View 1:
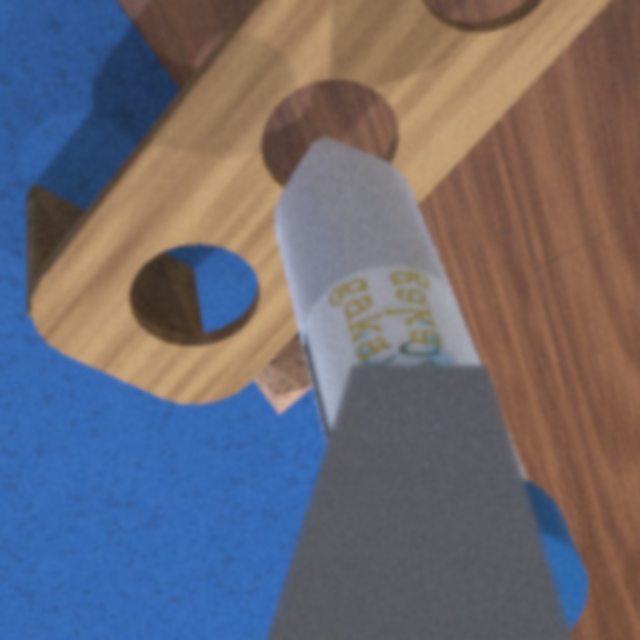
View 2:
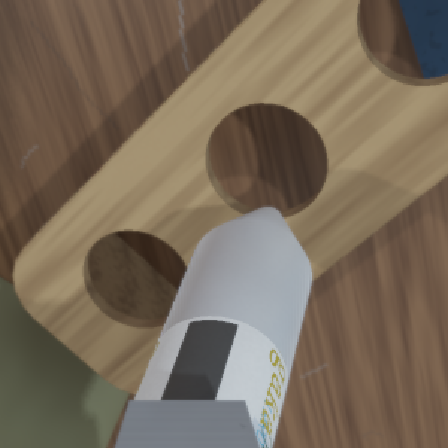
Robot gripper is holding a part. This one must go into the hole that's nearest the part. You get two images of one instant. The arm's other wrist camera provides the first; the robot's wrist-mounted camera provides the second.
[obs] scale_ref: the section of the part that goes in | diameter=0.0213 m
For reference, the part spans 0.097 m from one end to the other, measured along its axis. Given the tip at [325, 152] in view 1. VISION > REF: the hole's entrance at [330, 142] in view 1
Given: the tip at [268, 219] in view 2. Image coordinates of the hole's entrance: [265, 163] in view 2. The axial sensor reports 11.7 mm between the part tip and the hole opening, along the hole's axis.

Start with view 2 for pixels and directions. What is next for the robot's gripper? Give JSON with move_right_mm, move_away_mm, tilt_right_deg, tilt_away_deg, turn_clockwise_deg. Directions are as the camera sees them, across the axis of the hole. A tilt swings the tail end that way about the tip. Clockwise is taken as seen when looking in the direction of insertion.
{"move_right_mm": -4.1, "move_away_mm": -4.8, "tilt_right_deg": -1, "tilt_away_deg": -3, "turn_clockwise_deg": 0}
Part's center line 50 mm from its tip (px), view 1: [385, 342]
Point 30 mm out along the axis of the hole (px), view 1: [363, 247]
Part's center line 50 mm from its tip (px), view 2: [216, 381]
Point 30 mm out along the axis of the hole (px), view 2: [237, 235]
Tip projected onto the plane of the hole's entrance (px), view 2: [277, 192]
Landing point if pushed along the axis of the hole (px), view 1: [313, 114]
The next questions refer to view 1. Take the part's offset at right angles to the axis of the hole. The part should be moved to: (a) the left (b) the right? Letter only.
b
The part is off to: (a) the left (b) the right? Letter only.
a
